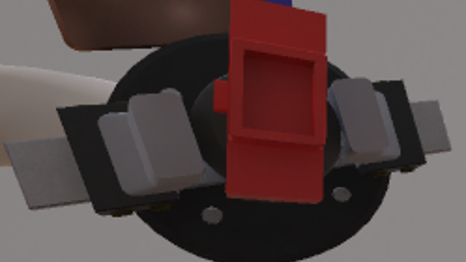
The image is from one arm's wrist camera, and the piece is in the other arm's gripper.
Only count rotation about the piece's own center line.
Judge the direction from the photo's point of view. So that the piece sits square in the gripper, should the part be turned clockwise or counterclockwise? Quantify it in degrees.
16 degrees counterclockwise
